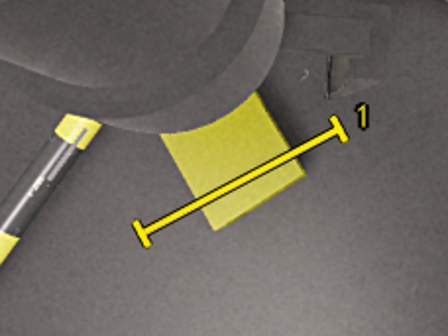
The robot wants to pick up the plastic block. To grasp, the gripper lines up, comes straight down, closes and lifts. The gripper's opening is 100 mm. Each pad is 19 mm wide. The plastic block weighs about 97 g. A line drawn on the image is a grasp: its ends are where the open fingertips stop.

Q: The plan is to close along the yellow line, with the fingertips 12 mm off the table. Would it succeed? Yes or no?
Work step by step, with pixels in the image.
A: Open fingertips: (141, 233) and (339, 129)
Way in: clear.
The fingers overlap it by 29 mm from their tips.
Width at the pads: 42 mm
Once gripped, the pads press on it head-on.
Weight: about 97 g
Center of mass: (228, 140), 18 mm horizontally from the middle of where it's gripped
The pads can hold that.
Answer: Yes
